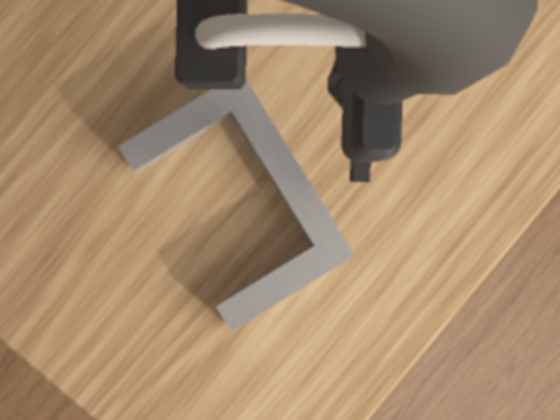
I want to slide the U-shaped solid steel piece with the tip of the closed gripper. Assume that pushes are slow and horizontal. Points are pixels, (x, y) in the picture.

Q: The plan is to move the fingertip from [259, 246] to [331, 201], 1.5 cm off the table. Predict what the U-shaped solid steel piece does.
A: It slides, and turns counterclockwise by about 20° (seen from above).

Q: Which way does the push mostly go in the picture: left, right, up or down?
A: right
